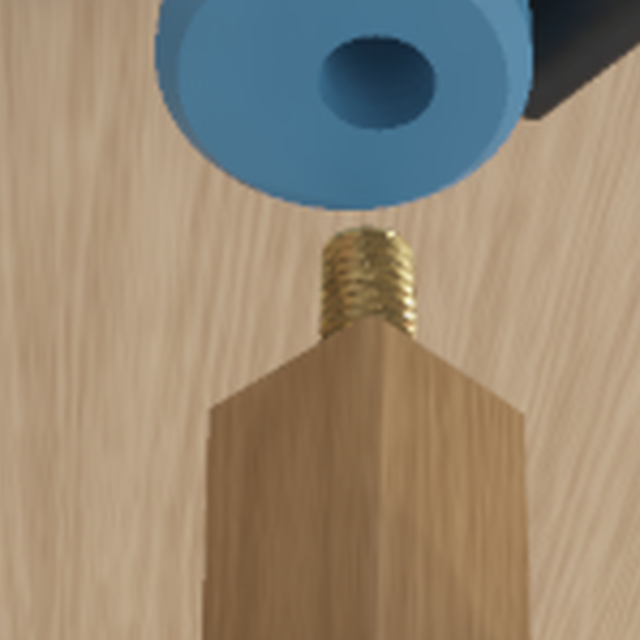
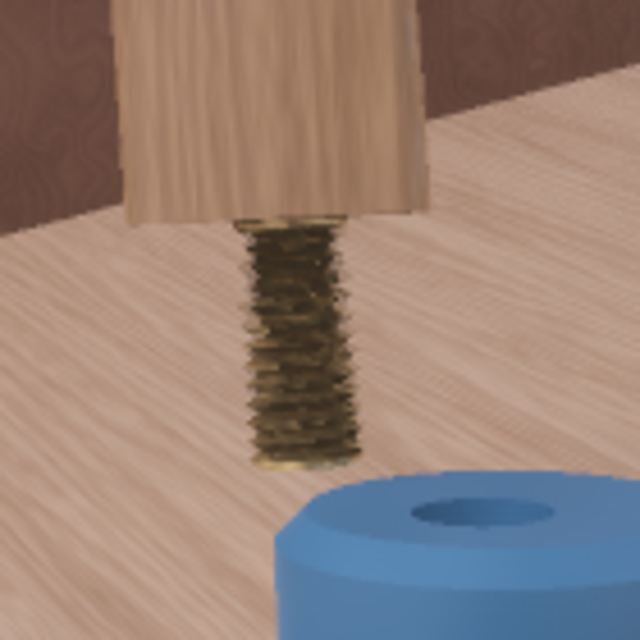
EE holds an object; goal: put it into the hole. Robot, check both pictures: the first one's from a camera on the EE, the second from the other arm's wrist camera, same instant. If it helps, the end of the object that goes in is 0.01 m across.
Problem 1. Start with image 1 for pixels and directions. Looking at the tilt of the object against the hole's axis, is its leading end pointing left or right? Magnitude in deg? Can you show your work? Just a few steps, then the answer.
Leading end at (366, 255)
30 mm back along its center line: (367, 499)
If it were straight, that would be at (361, 491)
The difference has a component of 6.0 px right
At about 10.65 px/mm, that's 6.0 / 10.65 = 0.6 mm
Its rear end leans asin(0.6 / 30) = 1° that way, so its leading end points left
Answer: Left, 1°
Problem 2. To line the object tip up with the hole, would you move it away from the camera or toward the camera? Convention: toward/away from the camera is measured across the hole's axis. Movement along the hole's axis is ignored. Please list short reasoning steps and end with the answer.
Image 1: leading end at (366, 255), hole at (376, 84)
Image 2: leading end at (307, 462), hole at (483, 511)
Let g be the gap along the axis, d the offset away from image 1's camera, and s the offset to the right in image 1
s ≈ -0.6 mm
In image 1 it looks 17.2 mm out along the axis: 0.65 g + 0.76 d = 17.2
In image 2 it looks 4.3 mm out along the axis: 0.98 g + 0.14 d - 0.14 s = 4.3
Solving: g = 1.2 mm, d = 21.6 mm
Answer: Toward
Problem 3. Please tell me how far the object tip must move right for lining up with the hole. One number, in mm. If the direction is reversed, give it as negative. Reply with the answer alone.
0.6
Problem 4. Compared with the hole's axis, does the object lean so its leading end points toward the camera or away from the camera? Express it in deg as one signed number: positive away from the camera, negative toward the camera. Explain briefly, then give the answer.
Leading end at (366, 255)
30 mm back along its center line: (367, 499)
If it were straight, that would be at (361, 491)
The difference has a component of 8.1 px away from the camera
At about 6.0 px/mm, that's 8.1 / 6.0 = 1.3 mm
Its rear end leans asin(1.3 / 30) = 2° that way, so its leading end points toward the camera
Answer: -2
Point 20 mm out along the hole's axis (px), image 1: (373, 241)
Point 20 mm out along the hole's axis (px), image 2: (482, 244)
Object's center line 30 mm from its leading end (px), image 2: (281, 98)
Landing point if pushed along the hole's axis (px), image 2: (308, 476)
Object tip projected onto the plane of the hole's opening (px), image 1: (367, 247)
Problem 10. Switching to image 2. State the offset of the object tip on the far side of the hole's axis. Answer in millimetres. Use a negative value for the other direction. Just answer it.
16.3
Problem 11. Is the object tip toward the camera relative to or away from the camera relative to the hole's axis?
Away
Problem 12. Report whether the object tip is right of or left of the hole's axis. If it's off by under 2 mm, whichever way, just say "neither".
Left
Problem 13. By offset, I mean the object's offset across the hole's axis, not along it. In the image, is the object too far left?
Yes
